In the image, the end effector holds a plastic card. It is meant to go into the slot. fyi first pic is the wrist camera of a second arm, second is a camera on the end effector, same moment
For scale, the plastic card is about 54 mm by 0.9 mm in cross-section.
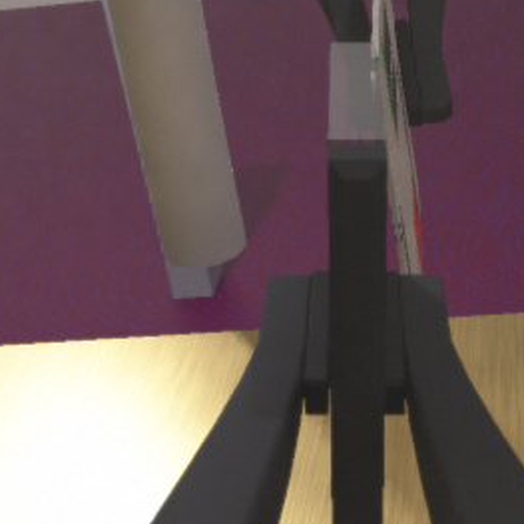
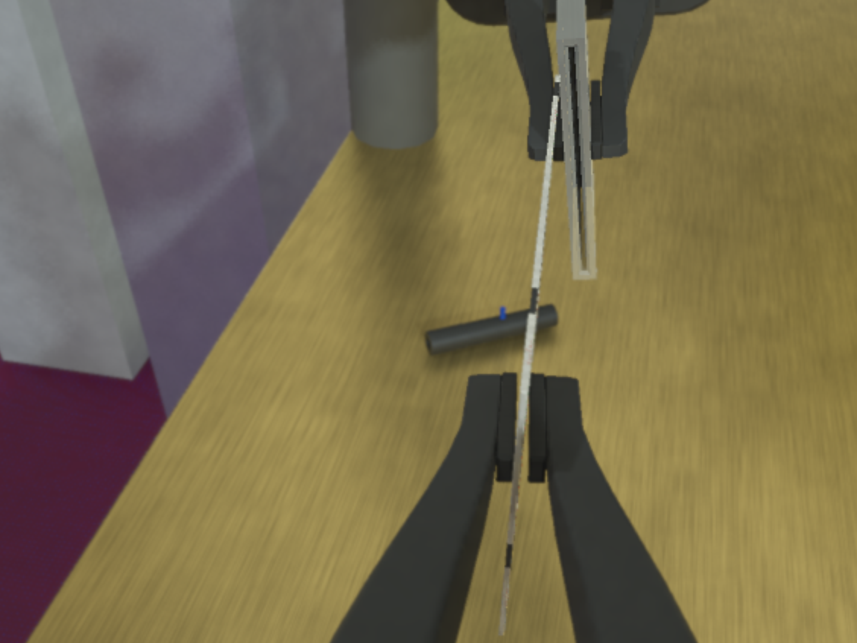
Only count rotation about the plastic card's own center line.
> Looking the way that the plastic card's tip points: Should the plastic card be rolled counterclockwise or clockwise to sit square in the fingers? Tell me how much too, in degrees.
counterclockwise, 2.6°
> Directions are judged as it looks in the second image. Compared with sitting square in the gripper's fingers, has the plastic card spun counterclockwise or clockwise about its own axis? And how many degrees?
clockwise, 2.6°
